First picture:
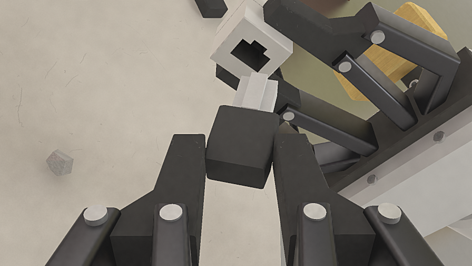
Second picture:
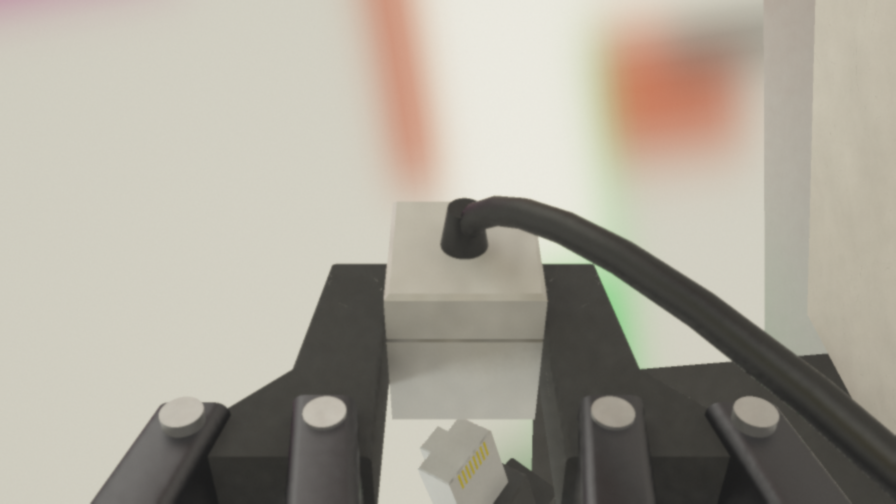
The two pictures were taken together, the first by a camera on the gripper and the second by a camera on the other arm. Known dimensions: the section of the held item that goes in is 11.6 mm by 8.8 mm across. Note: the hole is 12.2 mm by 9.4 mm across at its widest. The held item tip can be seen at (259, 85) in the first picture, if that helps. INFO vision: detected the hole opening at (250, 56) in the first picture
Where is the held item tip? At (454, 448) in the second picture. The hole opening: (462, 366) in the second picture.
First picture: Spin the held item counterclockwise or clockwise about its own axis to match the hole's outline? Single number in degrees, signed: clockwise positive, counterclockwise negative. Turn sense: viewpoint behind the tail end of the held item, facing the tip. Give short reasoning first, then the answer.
Across its tip, its midline runs from (242, 82) to (277, 87)
Matched to the hole, that would run from (245, 75) to (273, 94)
So it's rolled about 37° counterclockwise
Answer: 37
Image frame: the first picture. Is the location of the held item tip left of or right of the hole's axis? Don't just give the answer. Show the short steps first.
Tip at (259, 85), hole at (250, 56)
Gap along the axis ≈ 14.8 mm
Pushed straight in, it lands at (261, 60)
Its miss has a component of 12.0 px right
Scale that way ≈ 2.9 px/mm
Offset = 12.0 / 2.9 = 4.1 mm
Answer: right
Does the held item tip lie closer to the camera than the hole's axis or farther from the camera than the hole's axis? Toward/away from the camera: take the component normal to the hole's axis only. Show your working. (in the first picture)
The first picture: tip at (259, 85), hole at (250, 56)
The second picture: tip at (454, 448), hole at (462, 366)
Let g be the gap along the axis, d the offset away from the first picture's camera, and s the offset to the right in the first picture
s ≈ 4.1 mm
In the first picture it looks 8.6 mm out along the axis: 0.52 g + 0.86 d - 0.02 s = 8.6
In the second picture it looks -1.1 mm across the axis (right is positive): 0.85 d - 0.53 s = -1.1
Solving: g = 14.6 mm, d = 1.3 mm
Answer: farther
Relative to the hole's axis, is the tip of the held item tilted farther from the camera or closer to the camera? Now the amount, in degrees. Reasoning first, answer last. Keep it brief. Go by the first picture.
If it were straight, the held item would be seen about 35° from end-on
It's seen about 47° from end-on
Its tail end leans 47 - 35 = 12° farther from the camera, so its tip points closer to the camera
Answer: closer, 12 degrees
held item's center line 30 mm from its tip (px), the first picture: (237, 161)
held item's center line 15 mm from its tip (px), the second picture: (474, 500)
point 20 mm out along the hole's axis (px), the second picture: (460, 447)
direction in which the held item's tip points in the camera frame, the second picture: [-0.24, -0.75, -0.62]
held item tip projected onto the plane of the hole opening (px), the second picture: (454, 387)
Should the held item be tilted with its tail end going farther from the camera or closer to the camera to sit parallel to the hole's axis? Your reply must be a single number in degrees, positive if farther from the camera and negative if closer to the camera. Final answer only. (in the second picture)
0
